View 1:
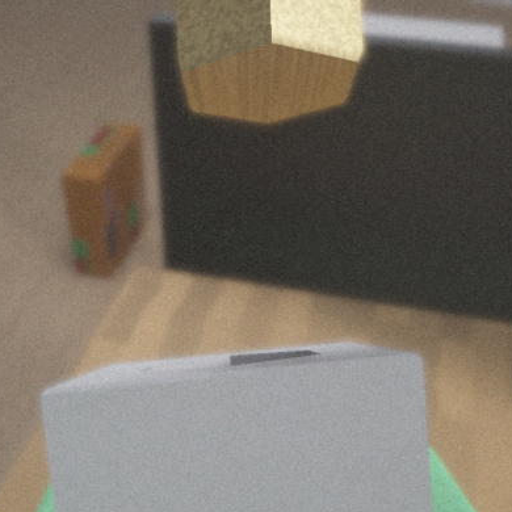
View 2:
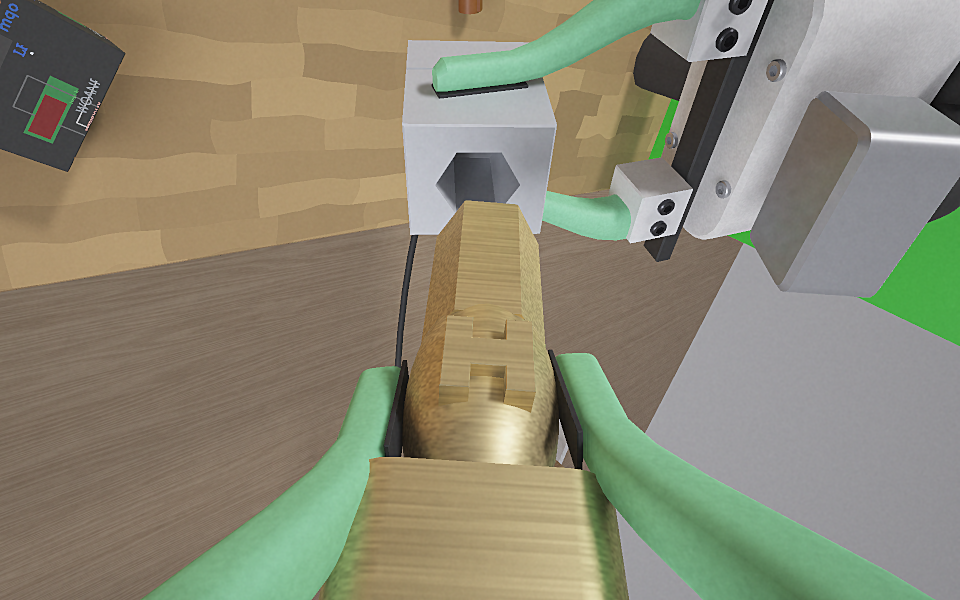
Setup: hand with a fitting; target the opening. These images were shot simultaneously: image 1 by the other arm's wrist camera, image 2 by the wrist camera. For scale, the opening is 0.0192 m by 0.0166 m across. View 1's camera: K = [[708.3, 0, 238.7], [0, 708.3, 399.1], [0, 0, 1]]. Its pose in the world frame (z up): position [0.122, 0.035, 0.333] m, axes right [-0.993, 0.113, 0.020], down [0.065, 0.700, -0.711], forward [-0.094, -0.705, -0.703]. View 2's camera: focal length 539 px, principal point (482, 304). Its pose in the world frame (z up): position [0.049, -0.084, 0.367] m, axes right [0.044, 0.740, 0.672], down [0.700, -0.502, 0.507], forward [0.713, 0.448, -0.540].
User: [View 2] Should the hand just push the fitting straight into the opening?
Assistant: Not yet. Swing the fitting's back end 5 degrees right and 3 degrees away from the camera, pivoting on its tip. Move the fitting 1 mm left and 6 mm away from the camera. Then guide it straight in.
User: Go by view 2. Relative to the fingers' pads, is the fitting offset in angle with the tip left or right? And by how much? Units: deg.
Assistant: right, 5 degrees
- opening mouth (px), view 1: (230, 360)
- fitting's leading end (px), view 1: (269, 88)
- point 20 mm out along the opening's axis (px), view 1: (209, 150)
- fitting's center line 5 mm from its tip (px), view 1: (266, 35)
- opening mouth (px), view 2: (477, 185)
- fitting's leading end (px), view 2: (487, 237)
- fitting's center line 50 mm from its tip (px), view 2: (478, 496)
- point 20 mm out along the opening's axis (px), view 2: (483, 244)
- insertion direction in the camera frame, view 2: [-0.06, -0.74, 0.67]
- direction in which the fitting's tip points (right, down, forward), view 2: [0.03, -0.70, 0.71]
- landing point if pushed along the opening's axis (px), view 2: (479, 161)
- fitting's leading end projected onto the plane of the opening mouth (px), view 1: (292, 354)
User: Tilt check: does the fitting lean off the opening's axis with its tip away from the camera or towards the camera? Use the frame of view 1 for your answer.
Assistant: towards
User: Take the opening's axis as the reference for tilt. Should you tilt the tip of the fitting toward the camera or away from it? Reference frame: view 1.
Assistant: away
